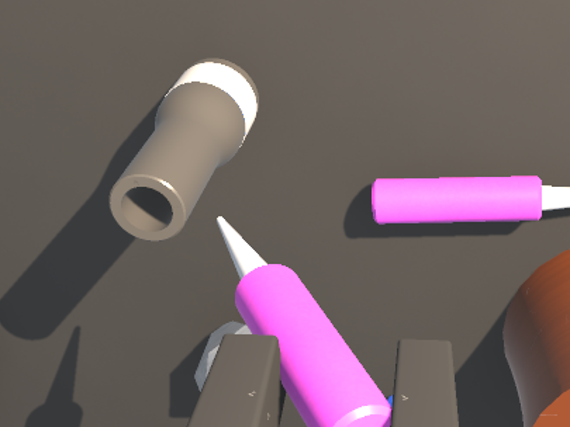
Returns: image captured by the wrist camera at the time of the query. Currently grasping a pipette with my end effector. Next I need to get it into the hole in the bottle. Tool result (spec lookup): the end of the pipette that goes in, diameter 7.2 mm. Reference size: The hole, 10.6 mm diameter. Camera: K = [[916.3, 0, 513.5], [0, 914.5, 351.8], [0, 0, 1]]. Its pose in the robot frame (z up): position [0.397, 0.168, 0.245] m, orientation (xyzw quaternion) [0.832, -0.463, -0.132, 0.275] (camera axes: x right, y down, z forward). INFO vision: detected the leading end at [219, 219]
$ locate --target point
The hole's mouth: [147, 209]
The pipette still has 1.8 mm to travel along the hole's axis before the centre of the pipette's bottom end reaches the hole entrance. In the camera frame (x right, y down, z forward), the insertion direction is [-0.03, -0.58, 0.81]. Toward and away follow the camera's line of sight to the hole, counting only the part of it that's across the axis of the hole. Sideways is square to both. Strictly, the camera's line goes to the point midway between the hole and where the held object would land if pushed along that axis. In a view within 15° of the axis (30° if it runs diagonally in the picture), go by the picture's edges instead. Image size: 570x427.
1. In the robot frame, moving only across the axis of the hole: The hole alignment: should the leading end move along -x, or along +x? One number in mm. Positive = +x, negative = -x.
-6.7
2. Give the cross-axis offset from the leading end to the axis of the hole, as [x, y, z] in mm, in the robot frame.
[-6.7, 13.9, 0.0]
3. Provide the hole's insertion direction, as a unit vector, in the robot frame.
[0.00, 0.00, -1.00]
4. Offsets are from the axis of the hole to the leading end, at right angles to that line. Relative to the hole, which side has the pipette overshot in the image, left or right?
Right
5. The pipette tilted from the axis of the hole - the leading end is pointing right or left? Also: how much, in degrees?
left, 24 degrees
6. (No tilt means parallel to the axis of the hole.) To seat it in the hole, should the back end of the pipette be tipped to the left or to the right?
left
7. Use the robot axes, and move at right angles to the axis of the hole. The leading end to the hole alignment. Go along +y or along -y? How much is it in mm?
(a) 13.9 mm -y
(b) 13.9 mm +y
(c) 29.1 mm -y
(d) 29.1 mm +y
b
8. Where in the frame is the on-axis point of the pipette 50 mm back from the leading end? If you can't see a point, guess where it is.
[301, 344]
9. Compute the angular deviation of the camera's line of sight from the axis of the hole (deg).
32 degrees
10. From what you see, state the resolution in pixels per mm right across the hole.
5.2
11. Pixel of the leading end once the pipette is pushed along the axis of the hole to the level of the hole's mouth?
[221, 216]
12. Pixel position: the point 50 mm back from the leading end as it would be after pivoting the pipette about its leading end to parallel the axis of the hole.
[151, 358]
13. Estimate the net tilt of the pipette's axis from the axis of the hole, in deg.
28 degrees
